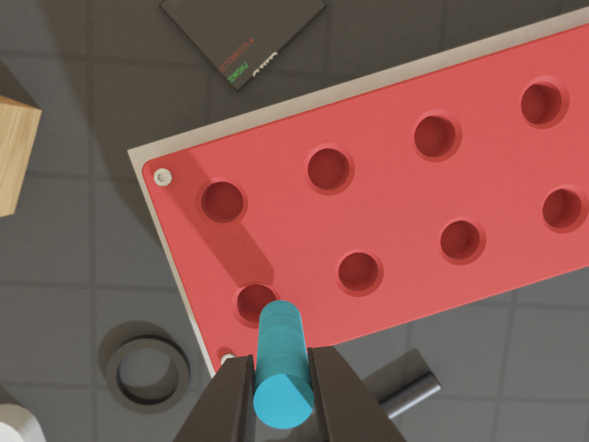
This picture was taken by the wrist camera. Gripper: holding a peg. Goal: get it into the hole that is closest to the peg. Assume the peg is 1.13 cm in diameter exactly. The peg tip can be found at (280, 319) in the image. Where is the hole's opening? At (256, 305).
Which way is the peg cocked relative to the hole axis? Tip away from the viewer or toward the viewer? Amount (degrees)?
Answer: 1° toward
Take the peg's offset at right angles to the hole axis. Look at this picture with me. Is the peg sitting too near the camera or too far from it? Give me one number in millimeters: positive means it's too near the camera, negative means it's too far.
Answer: -1.4 mm
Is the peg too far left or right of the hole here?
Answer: right
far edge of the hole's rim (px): (255, 324)
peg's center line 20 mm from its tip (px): (281, 356)
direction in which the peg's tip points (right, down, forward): [-0.05, -0.19, 0.98]
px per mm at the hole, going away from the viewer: 3.3
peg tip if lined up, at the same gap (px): (255, 314)
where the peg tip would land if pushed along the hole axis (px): (279, 310)
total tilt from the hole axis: 1°
